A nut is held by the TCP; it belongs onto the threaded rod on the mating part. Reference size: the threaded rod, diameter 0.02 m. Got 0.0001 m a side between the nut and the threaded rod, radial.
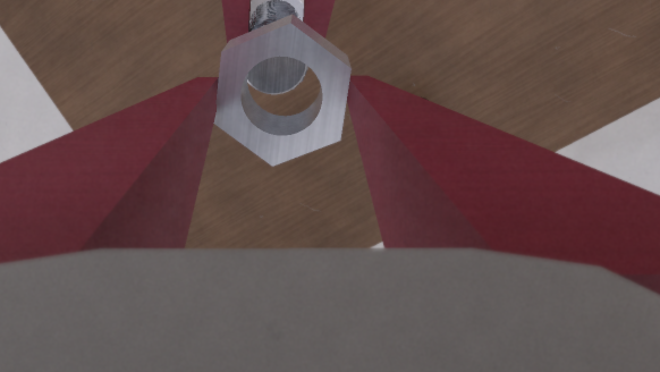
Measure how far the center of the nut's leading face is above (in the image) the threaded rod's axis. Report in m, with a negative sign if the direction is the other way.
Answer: -0.003
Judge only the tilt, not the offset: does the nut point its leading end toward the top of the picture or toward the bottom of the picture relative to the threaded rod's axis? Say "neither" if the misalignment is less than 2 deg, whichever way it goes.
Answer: neither
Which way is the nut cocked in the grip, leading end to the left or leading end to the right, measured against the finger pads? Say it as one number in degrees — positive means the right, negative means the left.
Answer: +3
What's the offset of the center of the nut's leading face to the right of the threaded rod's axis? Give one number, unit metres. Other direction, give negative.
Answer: +0.003
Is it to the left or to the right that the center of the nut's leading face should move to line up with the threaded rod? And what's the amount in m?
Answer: left, 0.003 m
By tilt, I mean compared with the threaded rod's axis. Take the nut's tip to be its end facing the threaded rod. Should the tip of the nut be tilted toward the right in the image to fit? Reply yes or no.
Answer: no
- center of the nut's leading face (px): (284, 80)
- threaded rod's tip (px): (273, 62)
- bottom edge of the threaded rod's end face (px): (273, 93)
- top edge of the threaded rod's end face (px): (273, 31)
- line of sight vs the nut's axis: 14 deg
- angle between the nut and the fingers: 3 deg
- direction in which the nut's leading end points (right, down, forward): [0.07, -0.20, 0.98]
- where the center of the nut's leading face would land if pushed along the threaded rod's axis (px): (284, 73)
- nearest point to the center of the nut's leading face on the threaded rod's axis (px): (273, 69)
